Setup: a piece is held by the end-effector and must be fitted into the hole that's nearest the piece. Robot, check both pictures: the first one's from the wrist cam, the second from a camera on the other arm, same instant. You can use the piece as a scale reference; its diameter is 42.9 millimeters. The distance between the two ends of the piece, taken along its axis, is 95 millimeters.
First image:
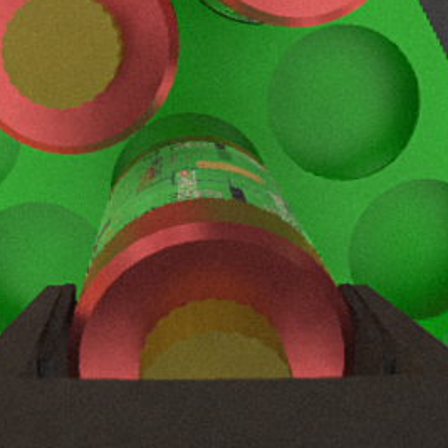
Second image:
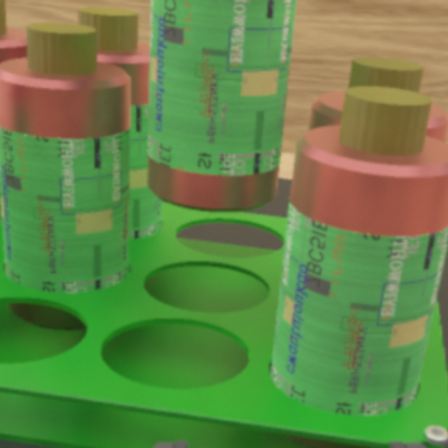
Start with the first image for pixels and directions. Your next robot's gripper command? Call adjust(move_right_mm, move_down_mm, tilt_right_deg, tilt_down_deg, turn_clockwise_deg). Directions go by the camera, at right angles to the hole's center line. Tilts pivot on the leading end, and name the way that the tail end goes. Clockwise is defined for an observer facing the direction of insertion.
adjust(-0.5, 0.1, 0, 0, 0)
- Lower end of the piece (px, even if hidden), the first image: [194, 221]
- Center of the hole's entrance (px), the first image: [189, 190]
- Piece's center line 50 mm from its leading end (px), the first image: [203, 290]
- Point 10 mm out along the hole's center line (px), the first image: [190, 199]
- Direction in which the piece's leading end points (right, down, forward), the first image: [0.00, -0.25, 0.97]
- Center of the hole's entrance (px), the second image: [207, 285]
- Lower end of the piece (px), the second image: [212, 193]
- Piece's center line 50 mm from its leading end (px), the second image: [222, 31]
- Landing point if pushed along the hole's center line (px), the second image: [206, 285]
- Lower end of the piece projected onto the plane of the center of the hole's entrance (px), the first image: [191, 190]
